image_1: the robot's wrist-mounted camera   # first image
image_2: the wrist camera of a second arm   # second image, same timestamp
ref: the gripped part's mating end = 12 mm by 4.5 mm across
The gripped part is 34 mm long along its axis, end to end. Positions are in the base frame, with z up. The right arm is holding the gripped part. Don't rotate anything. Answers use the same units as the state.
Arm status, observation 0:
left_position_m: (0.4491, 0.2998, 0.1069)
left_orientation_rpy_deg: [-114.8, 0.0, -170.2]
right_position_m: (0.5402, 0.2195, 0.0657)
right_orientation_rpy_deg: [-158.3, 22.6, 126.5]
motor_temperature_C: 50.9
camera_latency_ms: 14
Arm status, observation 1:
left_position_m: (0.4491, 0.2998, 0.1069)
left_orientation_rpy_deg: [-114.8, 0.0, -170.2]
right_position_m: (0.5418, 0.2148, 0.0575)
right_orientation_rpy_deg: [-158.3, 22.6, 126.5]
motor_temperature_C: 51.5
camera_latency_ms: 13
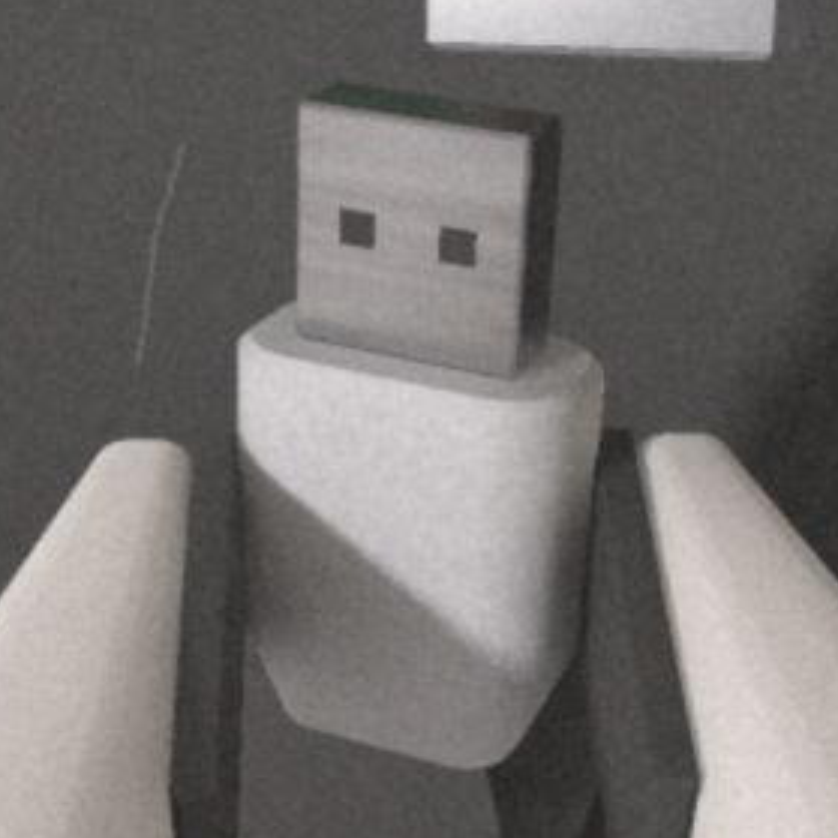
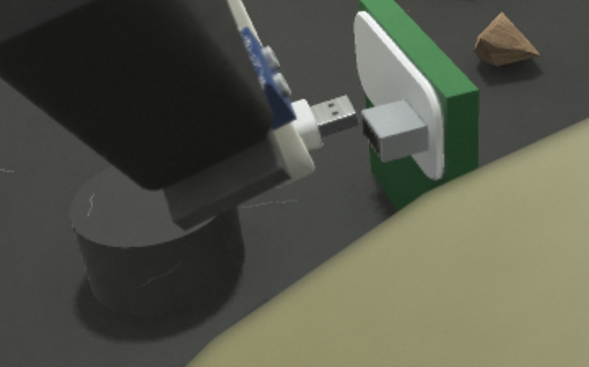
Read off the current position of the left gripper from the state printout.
(0.4491, 0.2998, 0.1069)
